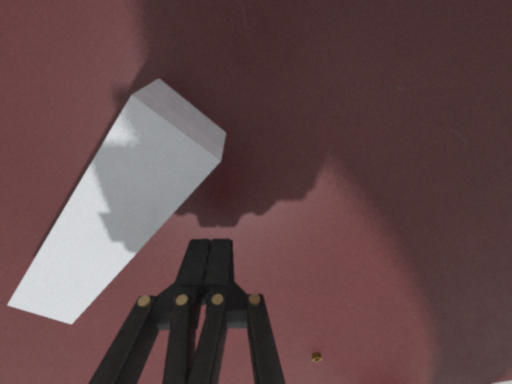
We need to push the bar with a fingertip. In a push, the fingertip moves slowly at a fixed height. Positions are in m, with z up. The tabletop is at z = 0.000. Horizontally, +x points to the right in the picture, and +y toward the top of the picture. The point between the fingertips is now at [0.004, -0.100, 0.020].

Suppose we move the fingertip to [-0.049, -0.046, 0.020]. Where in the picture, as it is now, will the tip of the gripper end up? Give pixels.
[71, 165]

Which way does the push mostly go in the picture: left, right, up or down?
left

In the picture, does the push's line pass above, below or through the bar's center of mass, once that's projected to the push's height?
Above it

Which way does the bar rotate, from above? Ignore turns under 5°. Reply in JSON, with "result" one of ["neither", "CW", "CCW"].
{"result": "CCW"}
